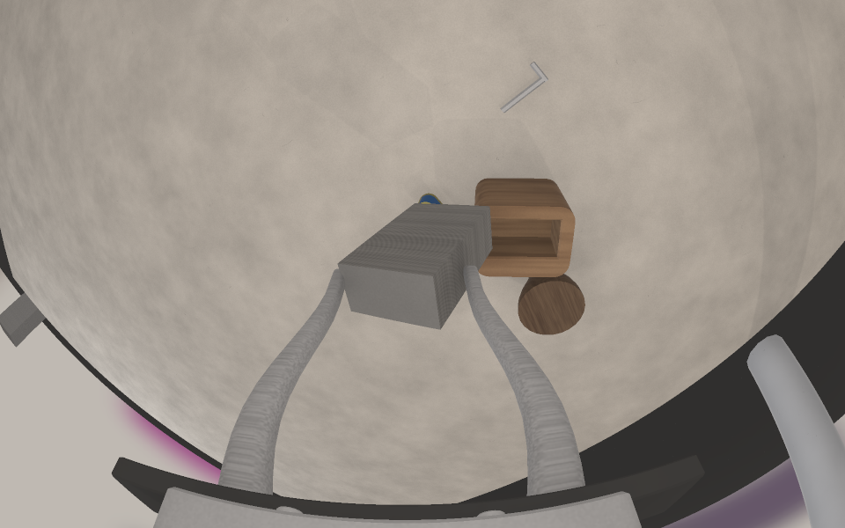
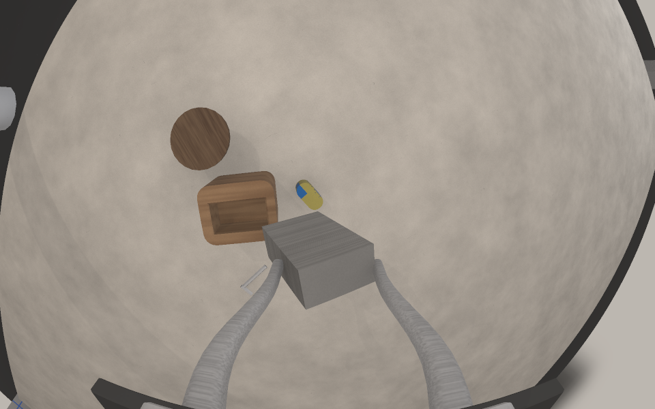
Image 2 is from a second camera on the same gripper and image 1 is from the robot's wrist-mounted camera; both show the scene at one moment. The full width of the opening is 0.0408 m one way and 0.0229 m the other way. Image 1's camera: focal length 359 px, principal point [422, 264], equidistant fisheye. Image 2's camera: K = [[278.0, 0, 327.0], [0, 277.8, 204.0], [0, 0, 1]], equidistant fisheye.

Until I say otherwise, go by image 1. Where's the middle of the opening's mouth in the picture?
[523, 239]
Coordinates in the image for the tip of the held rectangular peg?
[452, 225]
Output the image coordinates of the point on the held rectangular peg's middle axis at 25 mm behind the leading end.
[432, 247]
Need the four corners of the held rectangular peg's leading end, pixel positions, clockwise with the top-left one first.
[414, 203], [489, 206], [492, 248], [420, 242]
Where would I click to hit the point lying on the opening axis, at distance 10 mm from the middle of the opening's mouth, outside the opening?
[524, 248]
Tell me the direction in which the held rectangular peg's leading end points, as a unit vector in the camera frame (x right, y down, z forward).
[0.44, -0.48, 0.76]
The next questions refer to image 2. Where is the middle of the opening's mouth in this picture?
[238, 217]
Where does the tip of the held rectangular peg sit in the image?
[293, 234]
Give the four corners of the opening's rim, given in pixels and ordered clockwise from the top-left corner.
[208, 204], [264, 198], [268, 229], [213, 235]
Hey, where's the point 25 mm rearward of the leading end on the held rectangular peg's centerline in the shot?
[307, 247]
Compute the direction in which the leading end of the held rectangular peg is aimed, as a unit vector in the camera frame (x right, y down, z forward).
[-0.45, -0.23, 0.86]
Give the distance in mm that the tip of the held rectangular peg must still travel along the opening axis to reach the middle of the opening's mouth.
9.8 mm
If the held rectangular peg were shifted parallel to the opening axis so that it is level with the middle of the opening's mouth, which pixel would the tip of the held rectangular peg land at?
[292, 229]
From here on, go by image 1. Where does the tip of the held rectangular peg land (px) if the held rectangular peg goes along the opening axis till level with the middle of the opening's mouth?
[454, 217]
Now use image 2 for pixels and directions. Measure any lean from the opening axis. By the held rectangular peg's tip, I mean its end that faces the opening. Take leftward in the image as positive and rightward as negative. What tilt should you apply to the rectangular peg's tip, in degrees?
-17°
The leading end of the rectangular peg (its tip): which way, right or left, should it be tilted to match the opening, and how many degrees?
Right, 17°
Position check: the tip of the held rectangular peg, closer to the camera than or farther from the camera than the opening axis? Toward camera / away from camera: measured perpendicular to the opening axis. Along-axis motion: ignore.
farther
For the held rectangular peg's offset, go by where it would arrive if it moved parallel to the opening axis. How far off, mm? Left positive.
-39.5 mm
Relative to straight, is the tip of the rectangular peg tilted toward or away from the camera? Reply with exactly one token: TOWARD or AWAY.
AWAY
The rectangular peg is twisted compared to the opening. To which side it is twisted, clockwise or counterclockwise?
Counterclockwise
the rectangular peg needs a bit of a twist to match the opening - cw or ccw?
cw
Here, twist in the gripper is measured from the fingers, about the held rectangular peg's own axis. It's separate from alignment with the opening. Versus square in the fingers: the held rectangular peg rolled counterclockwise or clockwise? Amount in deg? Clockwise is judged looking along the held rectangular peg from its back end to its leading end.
7° counterclockwise
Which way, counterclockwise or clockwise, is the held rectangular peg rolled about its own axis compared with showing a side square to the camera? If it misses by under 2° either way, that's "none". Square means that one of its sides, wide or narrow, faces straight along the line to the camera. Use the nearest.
clockwise
